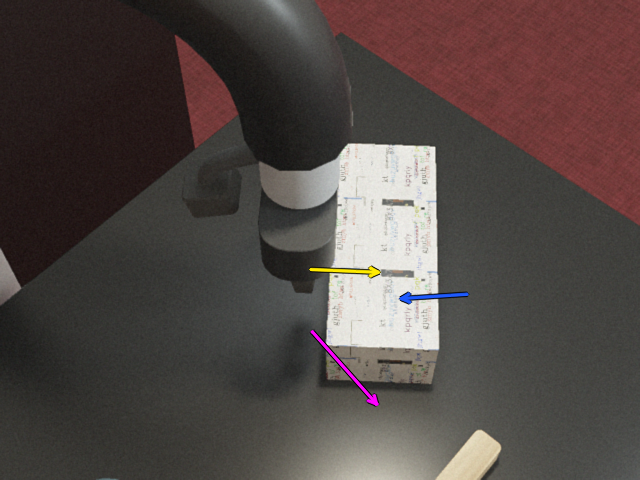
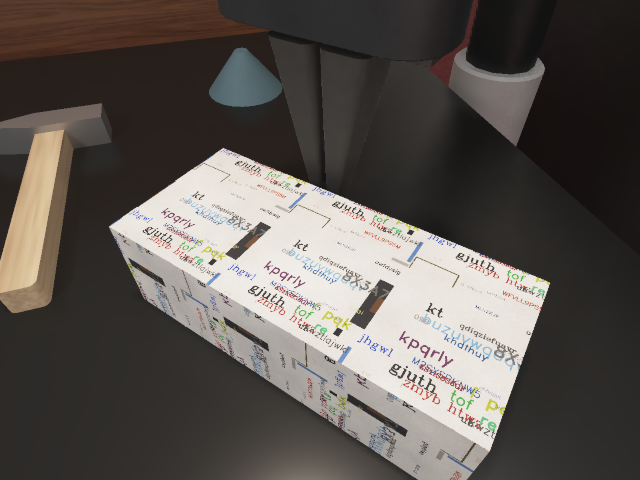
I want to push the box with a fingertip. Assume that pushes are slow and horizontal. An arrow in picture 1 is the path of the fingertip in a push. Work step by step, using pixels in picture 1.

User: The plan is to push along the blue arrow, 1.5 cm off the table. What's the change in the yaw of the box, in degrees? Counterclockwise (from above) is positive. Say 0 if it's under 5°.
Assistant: Center of mass: [382, 259]
Path: [466, 294] to [401, 298]
Looking along the push, its line passes 2.9 cm left of the center of mass.
Pushing on the left turns it clockwise.
Answer: -15
